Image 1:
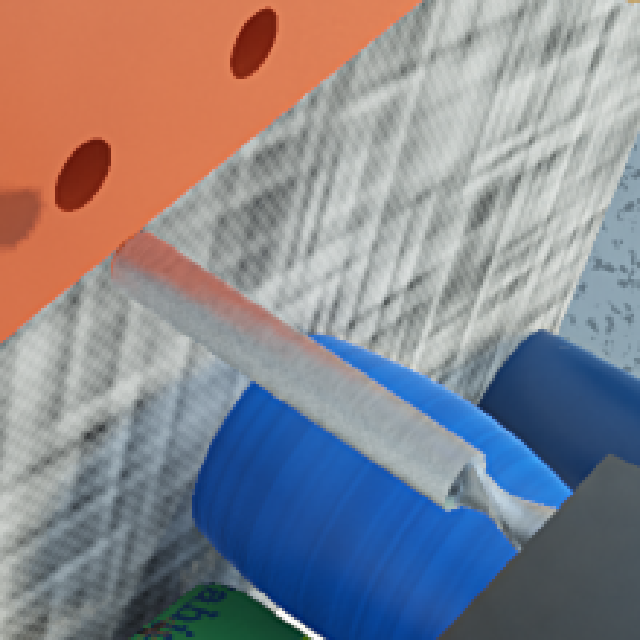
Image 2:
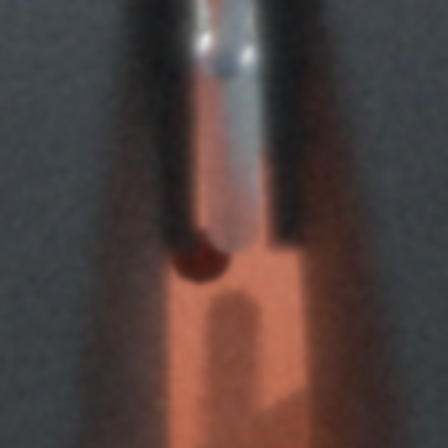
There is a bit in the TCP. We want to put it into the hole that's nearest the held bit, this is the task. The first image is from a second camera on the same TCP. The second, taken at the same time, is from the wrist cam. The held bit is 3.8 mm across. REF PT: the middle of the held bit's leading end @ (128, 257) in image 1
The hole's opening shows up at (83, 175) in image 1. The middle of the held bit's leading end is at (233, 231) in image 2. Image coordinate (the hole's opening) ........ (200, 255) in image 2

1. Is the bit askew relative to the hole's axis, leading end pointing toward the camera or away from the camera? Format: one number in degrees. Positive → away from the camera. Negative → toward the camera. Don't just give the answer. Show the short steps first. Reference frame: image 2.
If it were straight, the bit would be seen about 28° from end-on
It's seen about 27° from end-on
Its tail end leans 28 - 27 = 1° toward the camera, so its leading end points away from the camera
Answer: 1
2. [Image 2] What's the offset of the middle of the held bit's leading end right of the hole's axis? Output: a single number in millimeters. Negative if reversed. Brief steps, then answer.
Leading end at (233, 231), hole at (200, 255)
Gap along the axis ≈ 4.5 mm
Pushed straight in, it lands at (234, 260)
Its miss has a component of 33.7 px right
Scale that way ≈ 13.61 px/mm
Offset = 33.7 / 13.61 = 2.5 mm
Answer: 2.5
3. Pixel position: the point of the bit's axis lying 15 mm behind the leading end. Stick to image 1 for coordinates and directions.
(340, 399)
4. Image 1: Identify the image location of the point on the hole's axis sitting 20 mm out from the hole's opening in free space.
(368, 365)
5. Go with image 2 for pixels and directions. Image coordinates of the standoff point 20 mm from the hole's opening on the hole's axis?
(191, 113)
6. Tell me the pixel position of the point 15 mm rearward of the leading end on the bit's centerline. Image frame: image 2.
(229, 124)
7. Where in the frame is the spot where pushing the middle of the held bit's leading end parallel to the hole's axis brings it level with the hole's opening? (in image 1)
(65, 215)
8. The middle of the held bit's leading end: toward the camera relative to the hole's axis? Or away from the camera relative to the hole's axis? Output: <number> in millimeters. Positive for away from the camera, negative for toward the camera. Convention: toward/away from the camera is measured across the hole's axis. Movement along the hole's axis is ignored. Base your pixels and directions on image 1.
0.6
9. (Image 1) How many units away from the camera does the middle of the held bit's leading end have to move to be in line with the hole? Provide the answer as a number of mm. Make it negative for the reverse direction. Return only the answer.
-0.6
